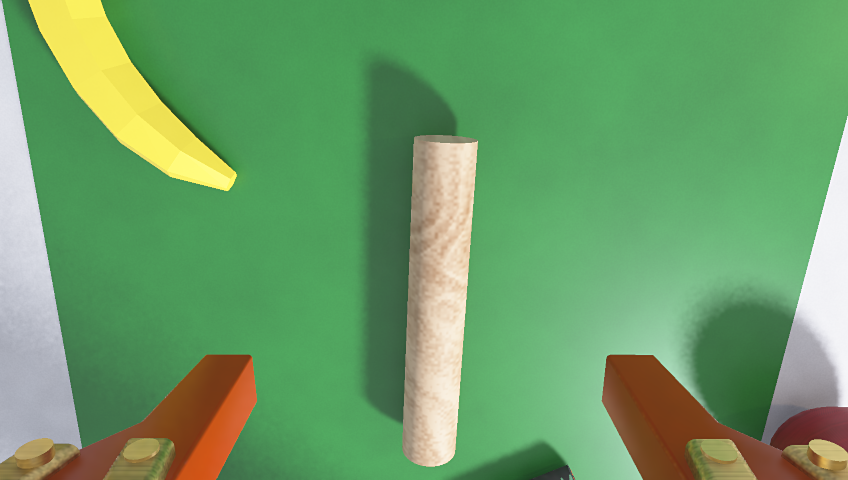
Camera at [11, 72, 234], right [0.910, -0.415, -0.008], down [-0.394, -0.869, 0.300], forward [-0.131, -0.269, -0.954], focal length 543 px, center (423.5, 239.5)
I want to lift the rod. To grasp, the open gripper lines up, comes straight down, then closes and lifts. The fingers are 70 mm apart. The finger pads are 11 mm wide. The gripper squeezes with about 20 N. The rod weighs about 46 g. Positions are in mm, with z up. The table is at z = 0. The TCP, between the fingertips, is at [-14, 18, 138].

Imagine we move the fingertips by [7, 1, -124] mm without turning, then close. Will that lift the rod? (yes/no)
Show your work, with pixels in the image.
Open fingertips: [360, 209] and [528, 209]
Their height above the table: 14 mm
Way in: clear.
The fingers overlap it by 11 mm from their tips.
Width at the pads: 25 mm
Once gripped, the pads press on it about 5° from head-on.
Weight: about 46 g
Center of mass: [436, 307], 45 mm horizontally from the middle of where it's gripped
The pads can hold that.
Answer: yes
